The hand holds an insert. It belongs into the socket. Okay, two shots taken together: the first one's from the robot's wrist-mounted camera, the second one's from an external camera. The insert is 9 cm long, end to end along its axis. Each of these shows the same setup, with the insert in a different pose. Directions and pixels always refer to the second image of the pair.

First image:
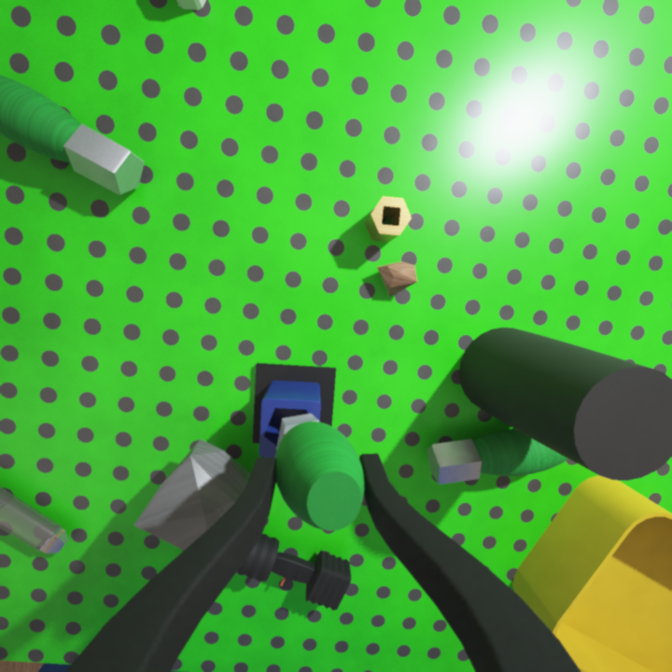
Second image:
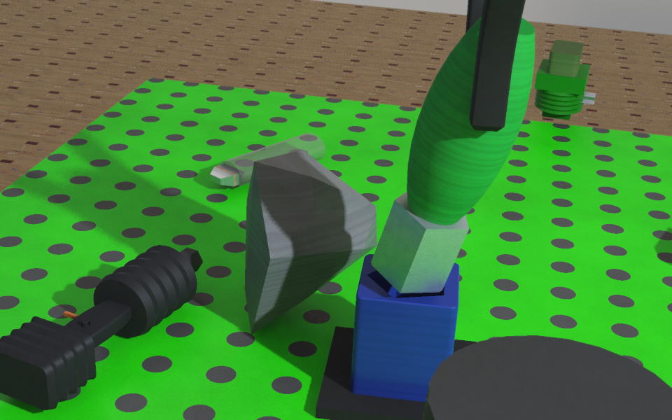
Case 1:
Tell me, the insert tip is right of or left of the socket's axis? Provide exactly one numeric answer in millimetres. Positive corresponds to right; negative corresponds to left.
-1
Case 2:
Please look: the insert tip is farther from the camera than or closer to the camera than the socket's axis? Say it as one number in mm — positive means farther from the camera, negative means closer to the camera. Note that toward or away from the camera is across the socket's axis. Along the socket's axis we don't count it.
-5
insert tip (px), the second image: [407, 272]
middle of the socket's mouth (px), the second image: [409, 279]

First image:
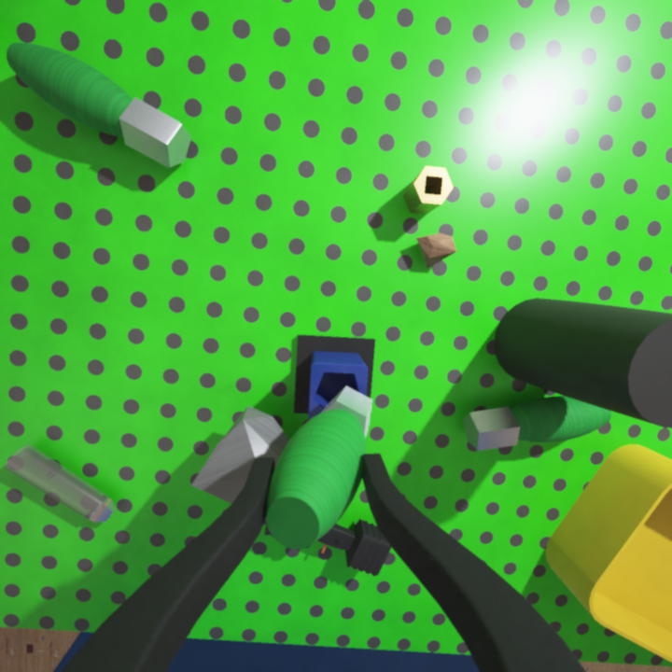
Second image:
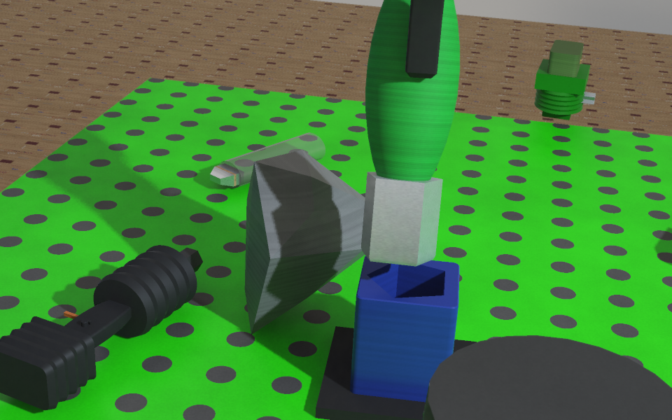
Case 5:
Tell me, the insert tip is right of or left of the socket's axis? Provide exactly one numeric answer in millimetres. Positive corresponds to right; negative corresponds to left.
-5
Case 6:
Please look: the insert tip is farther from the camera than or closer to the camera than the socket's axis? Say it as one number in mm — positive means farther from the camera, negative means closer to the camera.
-6
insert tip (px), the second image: [396, 257]
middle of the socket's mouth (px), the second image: [409, 279]

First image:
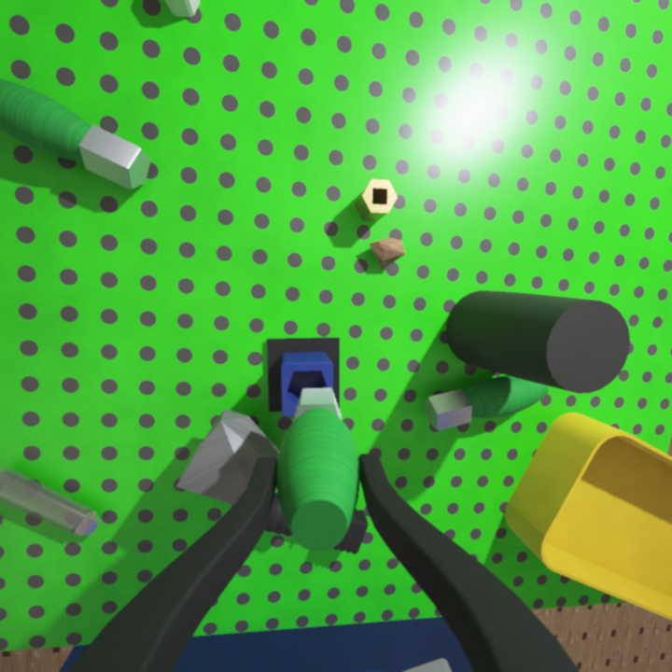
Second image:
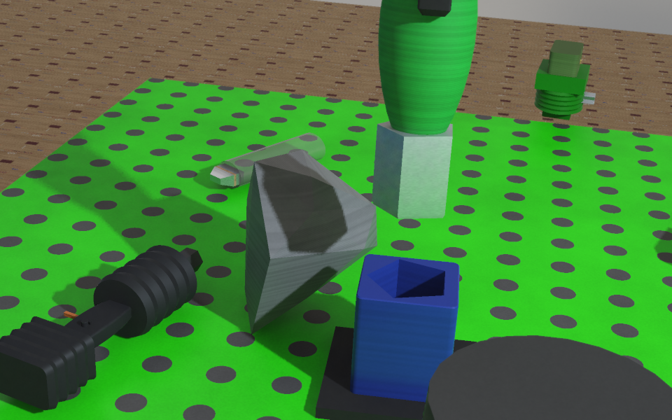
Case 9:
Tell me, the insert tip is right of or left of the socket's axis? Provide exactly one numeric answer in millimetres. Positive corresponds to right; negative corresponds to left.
-1
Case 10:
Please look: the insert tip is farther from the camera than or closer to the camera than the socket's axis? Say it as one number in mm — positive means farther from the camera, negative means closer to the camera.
-3
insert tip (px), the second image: [411, 207]
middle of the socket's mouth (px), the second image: [409, 279]

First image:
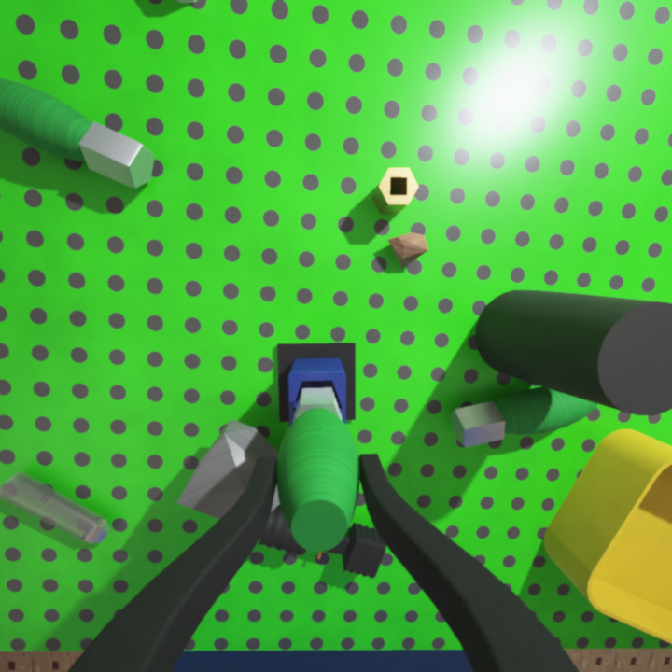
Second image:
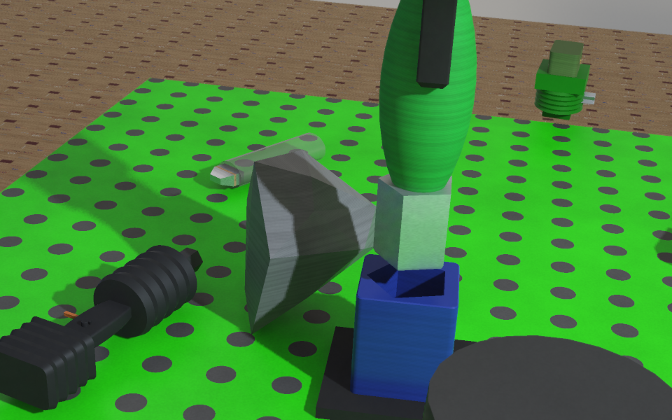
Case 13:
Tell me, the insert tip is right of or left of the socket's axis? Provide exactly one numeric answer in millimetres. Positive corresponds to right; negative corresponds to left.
0
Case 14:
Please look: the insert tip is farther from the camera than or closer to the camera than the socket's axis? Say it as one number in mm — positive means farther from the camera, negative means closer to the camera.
0
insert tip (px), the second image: [411, 255]
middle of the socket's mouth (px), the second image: [409, 279]
